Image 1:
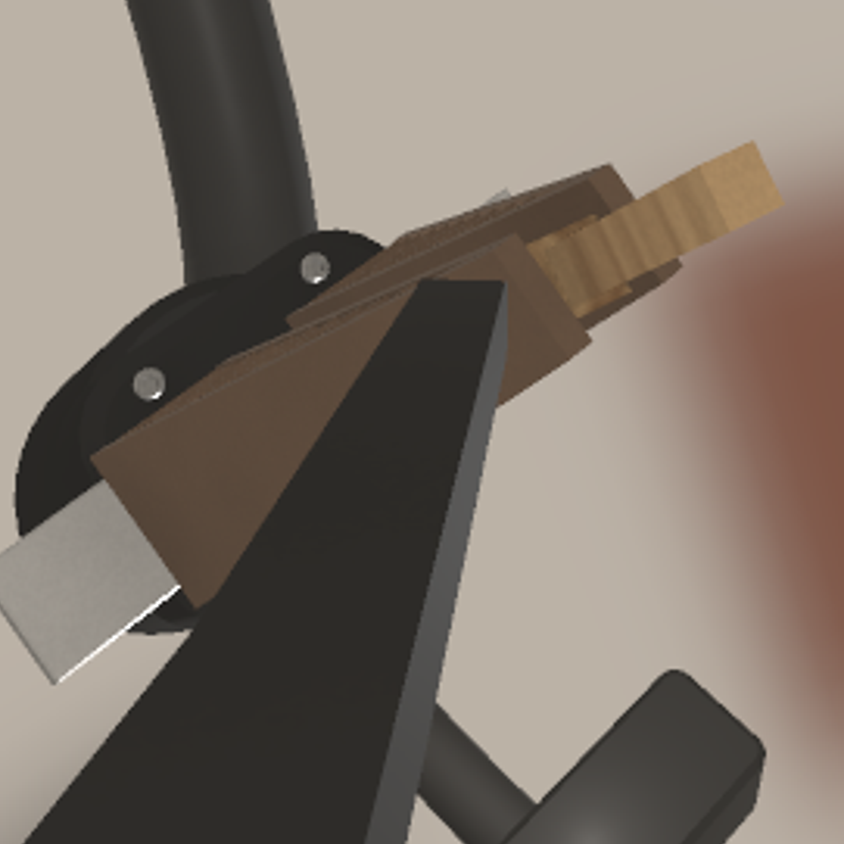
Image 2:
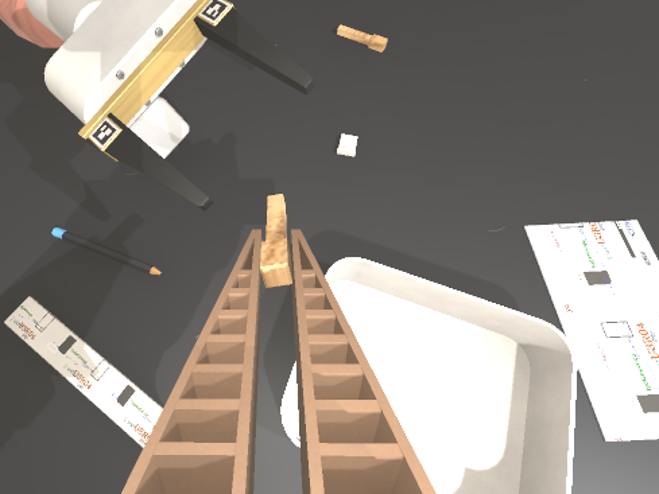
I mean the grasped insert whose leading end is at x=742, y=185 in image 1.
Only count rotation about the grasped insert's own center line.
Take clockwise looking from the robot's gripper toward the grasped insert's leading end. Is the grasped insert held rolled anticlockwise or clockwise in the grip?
anticlockwise
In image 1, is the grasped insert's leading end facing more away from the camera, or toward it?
toward
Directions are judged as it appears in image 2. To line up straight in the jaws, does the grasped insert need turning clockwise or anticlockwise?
clockwise
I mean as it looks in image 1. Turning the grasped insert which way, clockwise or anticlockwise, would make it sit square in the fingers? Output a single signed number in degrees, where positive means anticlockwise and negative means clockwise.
11
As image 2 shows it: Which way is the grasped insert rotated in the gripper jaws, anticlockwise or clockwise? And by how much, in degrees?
11 degrees anticlockwise
